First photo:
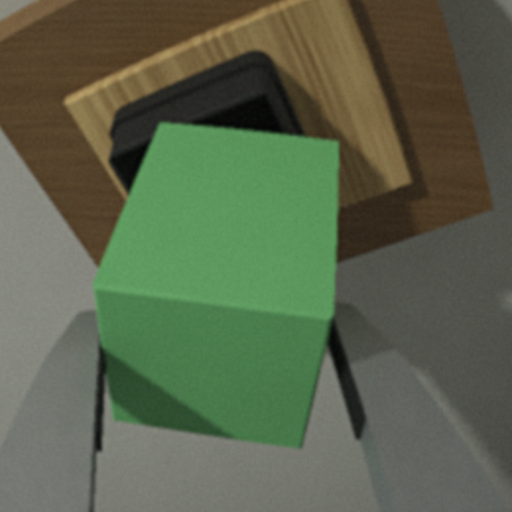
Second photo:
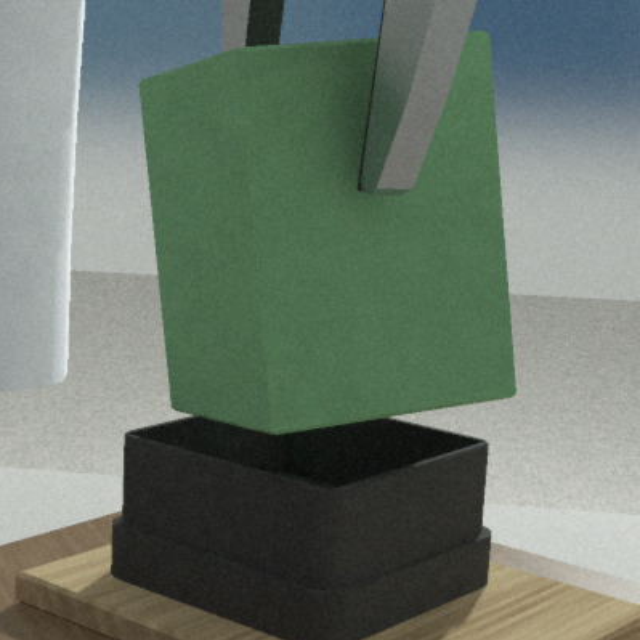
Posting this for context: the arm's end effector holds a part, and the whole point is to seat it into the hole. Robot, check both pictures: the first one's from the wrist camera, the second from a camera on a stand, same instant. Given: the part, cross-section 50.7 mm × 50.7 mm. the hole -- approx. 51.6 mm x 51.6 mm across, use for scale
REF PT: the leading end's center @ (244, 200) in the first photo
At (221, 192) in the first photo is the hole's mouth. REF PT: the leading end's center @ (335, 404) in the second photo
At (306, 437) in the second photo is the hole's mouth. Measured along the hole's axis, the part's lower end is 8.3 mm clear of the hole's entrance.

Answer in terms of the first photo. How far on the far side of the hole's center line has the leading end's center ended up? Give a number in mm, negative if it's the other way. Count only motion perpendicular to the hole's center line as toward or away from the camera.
-2.0

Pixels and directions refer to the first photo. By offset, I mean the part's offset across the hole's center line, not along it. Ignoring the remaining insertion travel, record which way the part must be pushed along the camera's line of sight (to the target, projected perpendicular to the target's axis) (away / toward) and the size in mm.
Away, 2.0 mm

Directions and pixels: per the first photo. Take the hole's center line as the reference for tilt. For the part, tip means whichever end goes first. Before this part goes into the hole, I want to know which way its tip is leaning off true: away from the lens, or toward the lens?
Toward the lens

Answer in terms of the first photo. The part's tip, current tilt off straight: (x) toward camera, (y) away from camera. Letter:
x

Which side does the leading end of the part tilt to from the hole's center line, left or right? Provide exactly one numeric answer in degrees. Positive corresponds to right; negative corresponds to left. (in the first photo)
9.1

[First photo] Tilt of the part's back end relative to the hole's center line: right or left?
Left

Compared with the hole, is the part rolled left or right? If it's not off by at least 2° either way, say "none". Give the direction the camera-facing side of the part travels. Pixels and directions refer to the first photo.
Right
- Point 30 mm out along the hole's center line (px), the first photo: (222, 249)
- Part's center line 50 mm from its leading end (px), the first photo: (220, 320)
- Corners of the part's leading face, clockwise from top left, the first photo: (163, 123), (335, 142), (315, 270), (167, 251)
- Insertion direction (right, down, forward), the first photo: [0.05, -0.65, 0.75]
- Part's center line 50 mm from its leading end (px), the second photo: (313, 152)
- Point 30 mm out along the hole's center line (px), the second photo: (314, 291)
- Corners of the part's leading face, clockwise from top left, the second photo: (176, 411), (385, 380), (511, 397), (274, 434)
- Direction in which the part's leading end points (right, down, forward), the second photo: [0.10, 0.99, 0.11]
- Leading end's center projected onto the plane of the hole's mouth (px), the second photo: (333, 445)
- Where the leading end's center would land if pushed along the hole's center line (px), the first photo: (243, 186)

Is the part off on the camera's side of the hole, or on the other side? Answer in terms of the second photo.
the camera's side

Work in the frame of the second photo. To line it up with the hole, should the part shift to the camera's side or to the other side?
the other side
